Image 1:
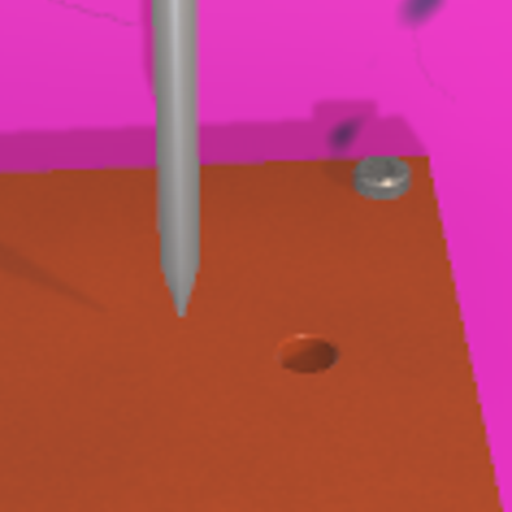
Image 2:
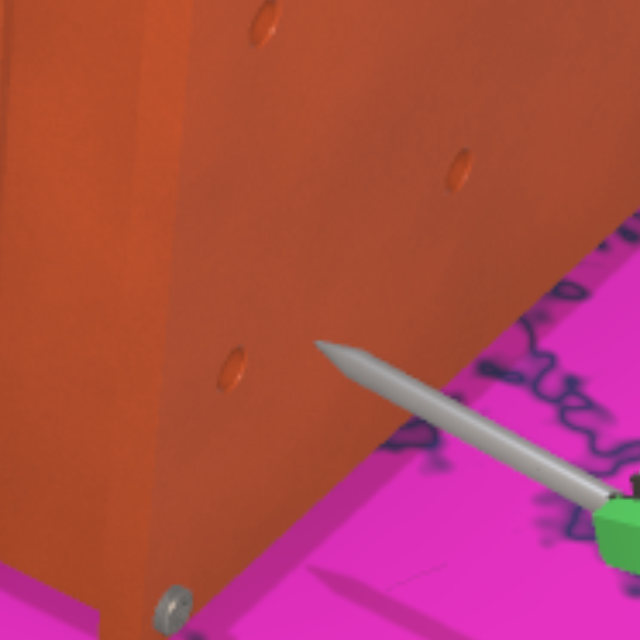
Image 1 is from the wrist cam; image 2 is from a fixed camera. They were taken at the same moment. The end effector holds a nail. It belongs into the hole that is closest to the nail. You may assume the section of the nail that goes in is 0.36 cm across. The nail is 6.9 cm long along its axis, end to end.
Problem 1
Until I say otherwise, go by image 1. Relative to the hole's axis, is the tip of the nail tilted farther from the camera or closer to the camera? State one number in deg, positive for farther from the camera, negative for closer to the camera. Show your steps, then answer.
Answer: If it were straight, the nail would be seen about 56° from end-on
It's seen about 60° from end-on
Its rear end leans 60 - 56 = 4° farther from the camera, so its tip points closer to the camera
So: -4
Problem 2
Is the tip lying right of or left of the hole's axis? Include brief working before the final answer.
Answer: Tip at (181, 315), hole at (307, 353)
Gap along the axis ≈ 3.7 mm
Pushed straight in, it lands at (182, 349)
Its miss has a component of 124.4 px left
Scale that way ≈ 10.59 px/mm
Offset = 124.4 / 10.59 = 11.7 mm
So: Left
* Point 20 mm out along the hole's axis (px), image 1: (311, 150)
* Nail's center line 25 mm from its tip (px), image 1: (175, 36)
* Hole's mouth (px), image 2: (232, 370)
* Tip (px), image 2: (315, 342)
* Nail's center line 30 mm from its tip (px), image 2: (534, 462)
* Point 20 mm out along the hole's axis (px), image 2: (381, 440)
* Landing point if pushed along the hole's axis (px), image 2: (288, 329)
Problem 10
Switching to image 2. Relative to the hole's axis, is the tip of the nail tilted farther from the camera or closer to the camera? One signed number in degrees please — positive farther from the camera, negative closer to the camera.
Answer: -1
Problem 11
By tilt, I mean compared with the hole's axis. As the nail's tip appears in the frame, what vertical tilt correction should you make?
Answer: Tip tilted down
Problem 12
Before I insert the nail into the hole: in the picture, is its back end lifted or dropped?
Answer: Dropped
